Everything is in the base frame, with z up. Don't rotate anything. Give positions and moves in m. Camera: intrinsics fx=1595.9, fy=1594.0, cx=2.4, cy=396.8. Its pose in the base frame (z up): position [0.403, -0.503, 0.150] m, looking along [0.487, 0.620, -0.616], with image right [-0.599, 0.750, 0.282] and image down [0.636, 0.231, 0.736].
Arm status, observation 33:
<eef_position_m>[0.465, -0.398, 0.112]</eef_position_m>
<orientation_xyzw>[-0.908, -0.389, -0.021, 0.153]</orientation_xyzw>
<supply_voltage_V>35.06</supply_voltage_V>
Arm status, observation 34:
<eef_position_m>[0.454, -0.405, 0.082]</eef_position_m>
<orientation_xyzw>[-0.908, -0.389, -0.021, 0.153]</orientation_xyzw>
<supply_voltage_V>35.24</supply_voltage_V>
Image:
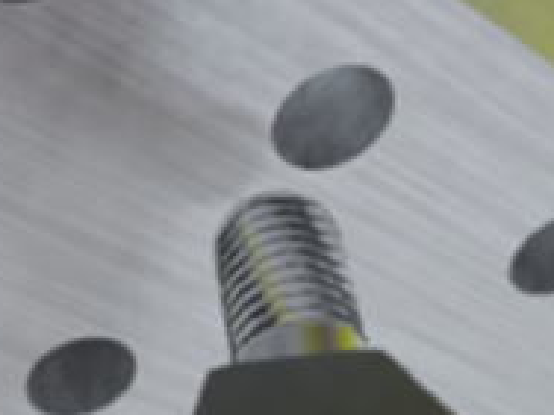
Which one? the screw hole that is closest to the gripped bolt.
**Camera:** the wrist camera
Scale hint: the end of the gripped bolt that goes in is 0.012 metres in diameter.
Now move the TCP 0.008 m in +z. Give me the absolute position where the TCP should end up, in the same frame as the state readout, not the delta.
[0.454, -0.405, 0.090]

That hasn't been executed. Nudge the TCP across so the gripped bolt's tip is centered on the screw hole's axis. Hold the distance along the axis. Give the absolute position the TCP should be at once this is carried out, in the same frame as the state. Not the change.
[0.446, -0.399, 0.082]

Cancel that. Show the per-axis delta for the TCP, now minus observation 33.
[-0.011, -0.007, -0.030]
